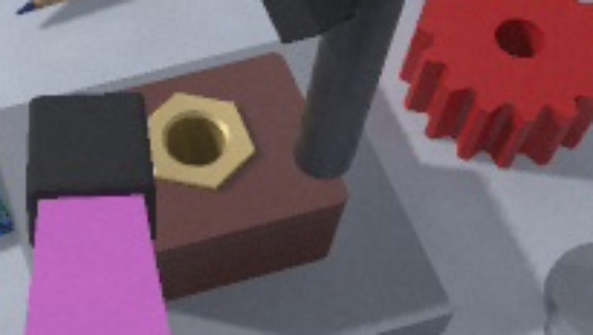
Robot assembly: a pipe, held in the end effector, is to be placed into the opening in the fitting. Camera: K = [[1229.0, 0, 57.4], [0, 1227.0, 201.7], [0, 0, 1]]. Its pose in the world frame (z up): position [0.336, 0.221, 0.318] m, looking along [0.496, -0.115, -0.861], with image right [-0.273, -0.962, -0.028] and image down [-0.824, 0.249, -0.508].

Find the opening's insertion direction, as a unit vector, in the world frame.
[0.00, 0.00, -1.00]

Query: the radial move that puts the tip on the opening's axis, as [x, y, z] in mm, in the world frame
[21.9, 18.4, 0.0]

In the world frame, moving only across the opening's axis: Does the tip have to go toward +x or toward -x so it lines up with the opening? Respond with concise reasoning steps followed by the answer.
Move to the right ≈ -26.9 mm, along [-0.50, -0.87, 0.00]
Move away from the viewer ≈ 9.8 mm, along [0.87, -0.50, 0.00]
x: -26.9 × -0.5 + 9.8 × 0.87 = 22.0 mm
Answer: +x

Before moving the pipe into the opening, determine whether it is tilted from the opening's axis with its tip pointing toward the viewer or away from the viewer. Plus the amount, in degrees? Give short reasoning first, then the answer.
If it were straight, the pipe would be seen about 34° from end-on
It's seen about 31° from end-on
Its back end leans 34 - 31 = 3° toward the viewer, so its tip points away from the viewer
Answer: 3 degrees away

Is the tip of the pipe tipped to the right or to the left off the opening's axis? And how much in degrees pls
1 degree right

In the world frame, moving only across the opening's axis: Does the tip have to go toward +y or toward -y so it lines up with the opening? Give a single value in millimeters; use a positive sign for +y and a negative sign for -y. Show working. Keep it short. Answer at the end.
Move to the right ≈ -26.9 mm, along [-0.50, -0.87, 0.00]
Move away from the viewer ≈ 9.8 mm, along [0.87, -0.50, 0.00]
y: -26.9 × -0.87 + 9.8 × -0.5 = 18.5 mm
Answer: 18.5

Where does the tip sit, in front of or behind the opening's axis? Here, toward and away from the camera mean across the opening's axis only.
in front

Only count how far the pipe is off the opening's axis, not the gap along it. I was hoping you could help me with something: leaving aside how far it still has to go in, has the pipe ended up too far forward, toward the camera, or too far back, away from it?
forward

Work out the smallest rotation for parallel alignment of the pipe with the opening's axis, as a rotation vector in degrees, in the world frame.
[2, 2, 0]
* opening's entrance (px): [195, 138]
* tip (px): [323, 154]
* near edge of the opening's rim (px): [190, 163]
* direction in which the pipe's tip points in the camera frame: [0.05, 0.47, 0.88]
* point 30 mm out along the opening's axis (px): [206, 56]
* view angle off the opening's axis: 34 degrees
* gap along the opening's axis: 17.8 mm
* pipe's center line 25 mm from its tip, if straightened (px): [344, 81]
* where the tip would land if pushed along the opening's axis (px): [310, 198]
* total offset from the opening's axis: 28.6 mm
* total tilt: 3 degrees
